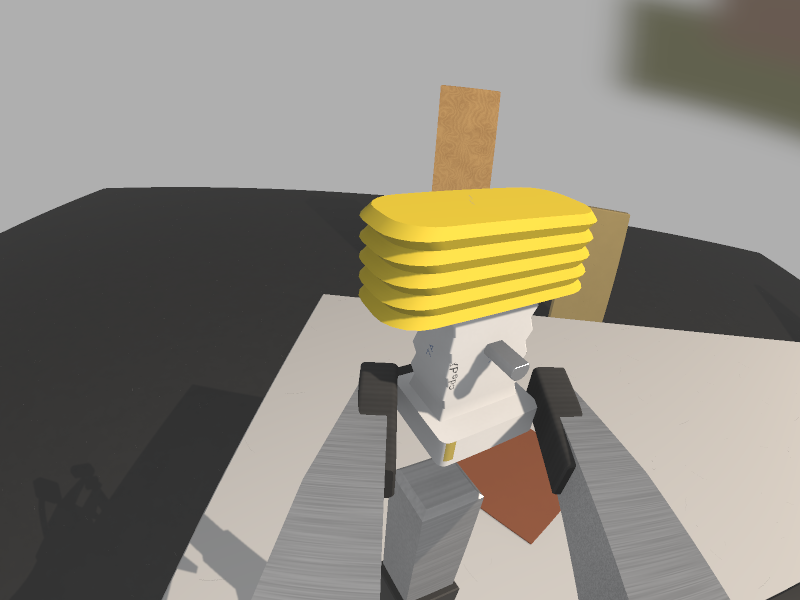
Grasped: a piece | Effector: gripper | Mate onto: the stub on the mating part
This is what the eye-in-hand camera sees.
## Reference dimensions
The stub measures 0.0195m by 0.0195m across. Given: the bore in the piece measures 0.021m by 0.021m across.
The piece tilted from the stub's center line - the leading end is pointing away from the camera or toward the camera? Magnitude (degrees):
3 degrees away

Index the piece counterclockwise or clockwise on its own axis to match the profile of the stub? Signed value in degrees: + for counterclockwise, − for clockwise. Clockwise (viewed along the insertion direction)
-1

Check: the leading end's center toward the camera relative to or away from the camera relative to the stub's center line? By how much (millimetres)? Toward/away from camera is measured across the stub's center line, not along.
4.7 mm away

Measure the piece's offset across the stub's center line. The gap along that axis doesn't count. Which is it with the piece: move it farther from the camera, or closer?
Move it closer to the camera, 4.7 mm.

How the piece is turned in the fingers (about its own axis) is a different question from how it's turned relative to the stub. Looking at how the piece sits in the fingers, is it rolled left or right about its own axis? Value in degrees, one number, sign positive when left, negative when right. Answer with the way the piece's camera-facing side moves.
-27

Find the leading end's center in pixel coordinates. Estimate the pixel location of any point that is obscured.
(458, 412)

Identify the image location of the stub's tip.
(437, 480)

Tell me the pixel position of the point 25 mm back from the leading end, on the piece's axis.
(473, 330)

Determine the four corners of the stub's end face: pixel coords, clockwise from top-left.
(400, 469), (447, 453), (475, 490), (426, 509)

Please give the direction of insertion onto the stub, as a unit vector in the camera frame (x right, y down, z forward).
[-0.07, 0.89, 0.45]

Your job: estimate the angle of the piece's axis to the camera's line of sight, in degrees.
47

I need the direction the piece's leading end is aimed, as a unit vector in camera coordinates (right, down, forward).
[-0.05, 0.87, 0.49]

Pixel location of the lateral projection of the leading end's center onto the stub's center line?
(448, 423)
